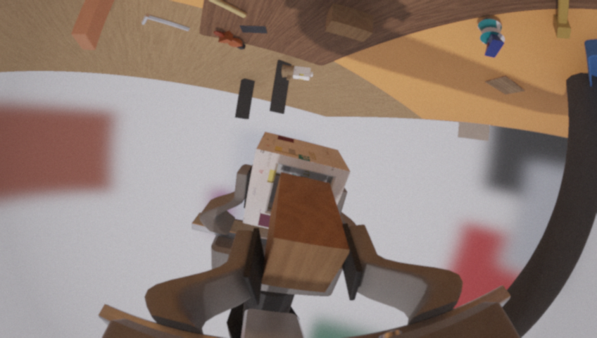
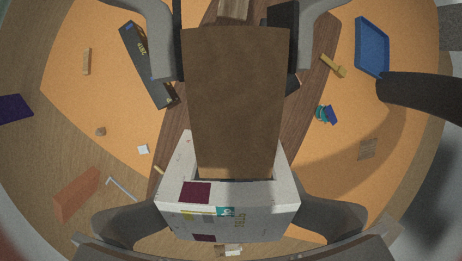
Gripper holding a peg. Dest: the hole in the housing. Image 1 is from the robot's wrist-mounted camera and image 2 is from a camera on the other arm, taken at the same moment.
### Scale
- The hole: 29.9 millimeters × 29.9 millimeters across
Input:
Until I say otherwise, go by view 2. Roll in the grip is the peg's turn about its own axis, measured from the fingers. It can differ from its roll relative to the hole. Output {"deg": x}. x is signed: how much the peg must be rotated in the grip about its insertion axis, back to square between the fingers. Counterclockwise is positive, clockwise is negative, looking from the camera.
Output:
{"deg": 17}
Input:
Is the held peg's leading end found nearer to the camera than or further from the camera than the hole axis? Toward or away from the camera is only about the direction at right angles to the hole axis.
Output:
Nearer
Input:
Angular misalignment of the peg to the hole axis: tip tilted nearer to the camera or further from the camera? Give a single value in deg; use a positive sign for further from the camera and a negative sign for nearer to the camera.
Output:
0
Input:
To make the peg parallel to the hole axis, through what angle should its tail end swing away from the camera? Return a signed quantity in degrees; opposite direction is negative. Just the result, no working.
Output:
0
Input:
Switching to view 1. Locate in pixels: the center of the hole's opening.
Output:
(298, 195)
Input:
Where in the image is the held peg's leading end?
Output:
(299, 198)
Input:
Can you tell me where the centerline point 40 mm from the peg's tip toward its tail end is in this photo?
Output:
(301, 252)
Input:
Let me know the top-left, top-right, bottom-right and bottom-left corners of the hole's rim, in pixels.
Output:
(277, 164), (333, 177), (317, 222), (266, 212)
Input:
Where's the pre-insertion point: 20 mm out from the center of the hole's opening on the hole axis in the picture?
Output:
(299, 218)
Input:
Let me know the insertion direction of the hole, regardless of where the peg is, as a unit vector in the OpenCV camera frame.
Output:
[-0.01, -0.40, 0.92]
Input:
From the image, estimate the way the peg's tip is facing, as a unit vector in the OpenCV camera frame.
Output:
[-0.01, -0.40, 0.92]
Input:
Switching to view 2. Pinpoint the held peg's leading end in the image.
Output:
(235, 155)
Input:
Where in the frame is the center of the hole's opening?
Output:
(233, 153)
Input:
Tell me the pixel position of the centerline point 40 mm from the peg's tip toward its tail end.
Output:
(235, 56)
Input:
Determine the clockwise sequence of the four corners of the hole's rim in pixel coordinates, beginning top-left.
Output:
(204, 134), (263, 134), (274, 178), (193, 178)
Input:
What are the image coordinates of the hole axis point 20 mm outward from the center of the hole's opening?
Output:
(233, 111)
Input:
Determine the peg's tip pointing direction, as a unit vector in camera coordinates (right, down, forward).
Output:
[0.02, 0.86, 0.52]
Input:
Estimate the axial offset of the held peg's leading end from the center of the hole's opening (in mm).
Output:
0.2 mm
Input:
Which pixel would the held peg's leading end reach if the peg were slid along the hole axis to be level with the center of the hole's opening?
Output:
(235, 155)
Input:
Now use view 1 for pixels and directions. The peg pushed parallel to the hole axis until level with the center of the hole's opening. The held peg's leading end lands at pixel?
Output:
(299, 198)
